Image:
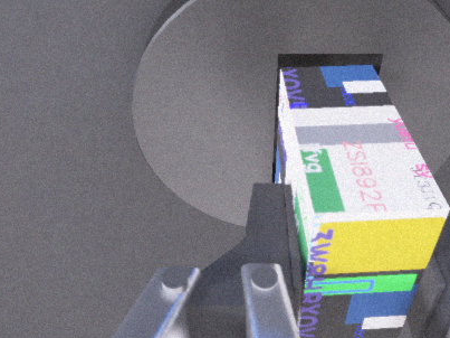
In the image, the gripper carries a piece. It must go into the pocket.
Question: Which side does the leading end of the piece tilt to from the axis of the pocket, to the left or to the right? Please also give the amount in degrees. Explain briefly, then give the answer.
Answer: Leading end at [316, 146]
30 mm back along its center line: [341, 234]
If it were straight, that would be at [332, 236]
The difference has a component of 8.8 px to the right
At about 4.5 px/mm, that's 8.8 / 4.5 = 2.0 mm
Its back end leans asin(2.0 / 30) = 4° that way, so its leading end points to the left
So: left, 4°

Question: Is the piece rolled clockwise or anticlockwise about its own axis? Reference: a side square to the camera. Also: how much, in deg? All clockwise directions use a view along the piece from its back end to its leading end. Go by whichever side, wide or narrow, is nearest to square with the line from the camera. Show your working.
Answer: Across its leading end, its midline runs from [276, 148] to [356, 145]
Square to the camera, that would run from [278, 157] to [356, 136]
So it's rolled about 17° clockwise
So: clockwise, 17°

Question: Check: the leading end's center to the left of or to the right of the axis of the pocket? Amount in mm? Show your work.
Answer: Leading end at [316, 146], pocket at [319, 139]
Gap along the axis ≈ 1.5 mm
Pushed straight in, it lands at [316, 143]
Its miss has a component of 3.9 px to the left
Scale that way ≈ 3.63 px/mm
Offset = 3.9 / 3.63 = 1.1 mm
So: left, 1.1 mm

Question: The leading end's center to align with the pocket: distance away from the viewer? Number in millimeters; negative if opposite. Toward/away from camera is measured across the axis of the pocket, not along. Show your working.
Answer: Leading end at [316, 146], pocket at [319, 139]
Gap along the axis ≈ 1.5 mm
Pushed straight in, it lands at [316, 143]
Its miss has a component of 3.4 px away from the viewer
Scale that way ≈ 2.66 px/mm
Offset = 3.4 / 2.66 = 1.3 mm
So: -1.3

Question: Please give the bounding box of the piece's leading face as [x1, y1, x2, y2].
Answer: [273, 64, 372, 211]

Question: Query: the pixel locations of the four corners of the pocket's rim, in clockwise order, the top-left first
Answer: [277, 53], [383, 53], [350, 203], [270, 203]

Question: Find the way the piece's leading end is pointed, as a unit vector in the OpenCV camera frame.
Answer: [-0.06, -0.61, 0.79]

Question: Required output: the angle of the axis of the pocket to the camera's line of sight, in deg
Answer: 42°
